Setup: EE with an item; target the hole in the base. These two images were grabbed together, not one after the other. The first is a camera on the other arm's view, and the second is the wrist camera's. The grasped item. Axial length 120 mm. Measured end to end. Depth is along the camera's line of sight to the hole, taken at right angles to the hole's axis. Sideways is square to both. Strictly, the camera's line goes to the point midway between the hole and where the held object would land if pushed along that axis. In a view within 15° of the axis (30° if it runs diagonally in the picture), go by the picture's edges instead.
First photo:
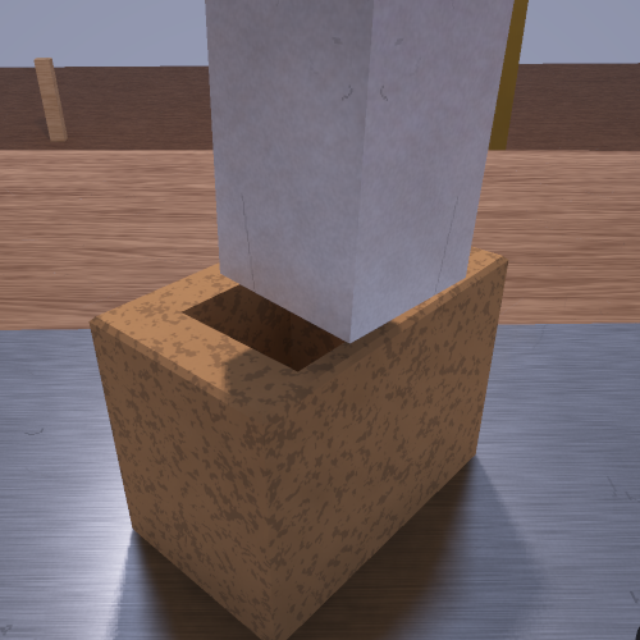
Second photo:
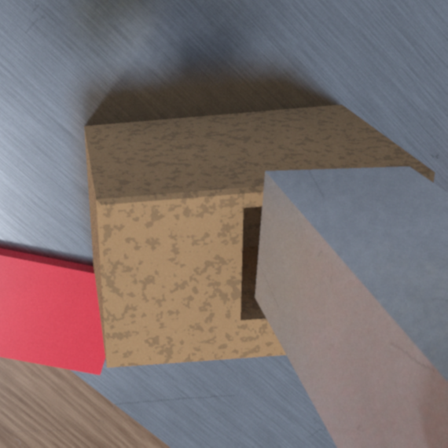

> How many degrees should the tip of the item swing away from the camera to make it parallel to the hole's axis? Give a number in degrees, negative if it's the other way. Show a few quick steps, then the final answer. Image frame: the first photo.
Tip at (342, 275)
30 mm back along its center line: (352, 116)
If it were straight, that would be at (346, 115)
The difference has a component of 1.1 px nearer to the camera
At about 1.49 px/mm, that's 1.1 / 1.49 = 0.7 mm
Its rear end leans asin(0.7 / 30) = 1° that way, so its tip points further from the camera
Answer: -1
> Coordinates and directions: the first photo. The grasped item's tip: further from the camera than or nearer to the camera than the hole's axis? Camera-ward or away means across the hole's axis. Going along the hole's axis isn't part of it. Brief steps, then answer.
The first photo: tip at (342, 275), hole at (293, 308)
The second photo: tip at (329, 234), hole at (306, 261)
Let g be the gap along the axis, d the offset away from the first photo's camera, and s the offset to the right in the first photo
s ≈ 10.1 mm
In the first photo it looks 6.1 mm out along the axis: 0.87 g + 0.49 d - 0.02 s = 6.1
In the second photo it looks 8.0 mm across the axis (right is positive): -0.99 d - 0.15 s = 8.0
Solving: g = 12.7 mm, d = -9.6 mm
Answer: nearer
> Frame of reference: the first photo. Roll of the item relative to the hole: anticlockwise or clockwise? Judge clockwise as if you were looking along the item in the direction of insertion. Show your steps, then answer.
Across its tip, its midline runs from (282, 247) to (412, 307)
Matched to the hole, that would run from (280, 249) to (415, 306)
So it's rolled about 3° clockwise
Answer: clockwise
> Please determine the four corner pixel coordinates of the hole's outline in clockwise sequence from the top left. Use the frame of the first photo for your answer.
(180, 312), (289, 260), (404, 304), (297, 371)
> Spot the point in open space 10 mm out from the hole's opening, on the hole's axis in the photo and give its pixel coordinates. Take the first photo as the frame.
(292, 266)
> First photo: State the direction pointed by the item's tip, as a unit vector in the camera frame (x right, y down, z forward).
[-0.01, 0.83, 0.56]
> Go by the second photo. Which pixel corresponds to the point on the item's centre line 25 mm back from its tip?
(371, 281)
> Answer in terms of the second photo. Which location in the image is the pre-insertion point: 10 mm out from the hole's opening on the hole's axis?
(319, 279)
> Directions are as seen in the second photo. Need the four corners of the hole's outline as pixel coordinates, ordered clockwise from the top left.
(243, 207), (377, 197), (365, 311), (240, 320)
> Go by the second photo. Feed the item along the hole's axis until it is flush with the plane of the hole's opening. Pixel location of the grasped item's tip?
(311, 213)
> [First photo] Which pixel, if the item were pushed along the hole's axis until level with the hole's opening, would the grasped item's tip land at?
(341, 331)
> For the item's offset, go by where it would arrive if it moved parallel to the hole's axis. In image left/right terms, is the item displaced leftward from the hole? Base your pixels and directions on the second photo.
No
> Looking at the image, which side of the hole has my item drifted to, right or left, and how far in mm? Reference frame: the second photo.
Right, 8.4 mm
